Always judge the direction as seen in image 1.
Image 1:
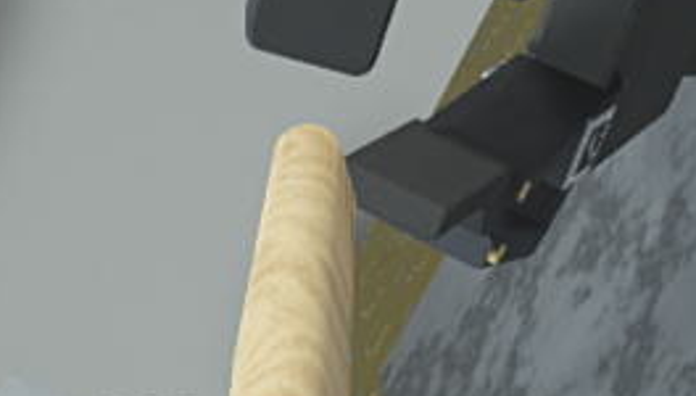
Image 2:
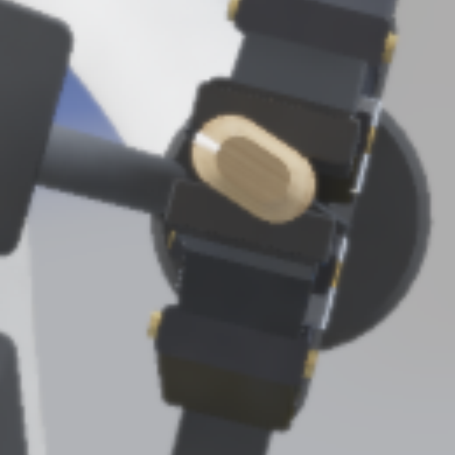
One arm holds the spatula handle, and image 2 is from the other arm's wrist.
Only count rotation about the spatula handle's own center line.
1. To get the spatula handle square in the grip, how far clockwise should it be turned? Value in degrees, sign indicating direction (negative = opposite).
19

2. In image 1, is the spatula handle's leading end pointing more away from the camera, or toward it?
away
